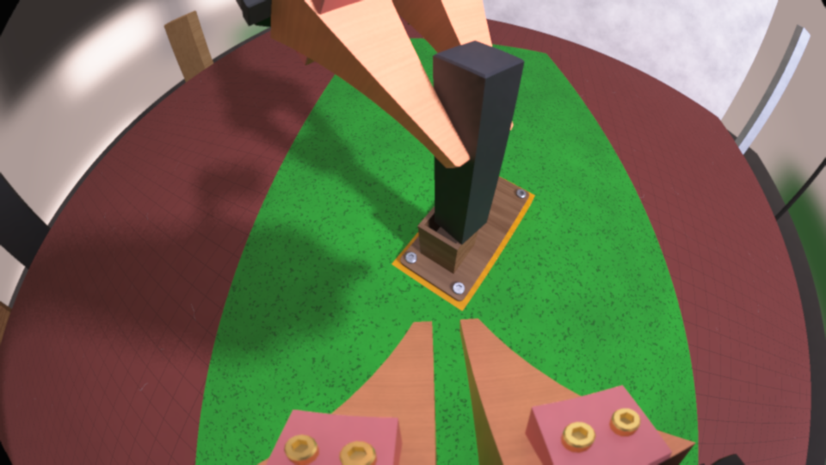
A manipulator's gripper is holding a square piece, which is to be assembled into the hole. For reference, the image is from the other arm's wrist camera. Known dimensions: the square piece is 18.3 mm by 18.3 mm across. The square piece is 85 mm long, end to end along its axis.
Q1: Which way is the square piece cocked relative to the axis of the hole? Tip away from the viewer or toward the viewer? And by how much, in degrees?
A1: 1° toward
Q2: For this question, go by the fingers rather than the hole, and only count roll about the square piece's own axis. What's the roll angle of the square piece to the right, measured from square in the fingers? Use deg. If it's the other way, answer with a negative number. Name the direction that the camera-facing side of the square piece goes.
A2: 0
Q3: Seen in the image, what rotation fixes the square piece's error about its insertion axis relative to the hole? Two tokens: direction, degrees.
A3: anticlockwise 11
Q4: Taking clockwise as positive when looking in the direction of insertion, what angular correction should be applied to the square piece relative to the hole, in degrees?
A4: -11°
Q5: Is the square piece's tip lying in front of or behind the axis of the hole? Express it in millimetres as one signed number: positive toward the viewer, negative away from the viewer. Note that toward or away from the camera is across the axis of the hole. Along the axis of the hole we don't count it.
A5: 0.5
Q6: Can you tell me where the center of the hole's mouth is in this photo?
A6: (450, 220)
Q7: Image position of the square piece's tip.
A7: (460, 222)
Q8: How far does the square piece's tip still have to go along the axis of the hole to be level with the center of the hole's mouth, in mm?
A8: 0.3 mm
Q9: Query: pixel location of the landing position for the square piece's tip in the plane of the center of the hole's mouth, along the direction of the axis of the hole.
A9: (460, 223)
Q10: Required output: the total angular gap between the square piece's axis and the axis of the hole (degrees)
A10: 1
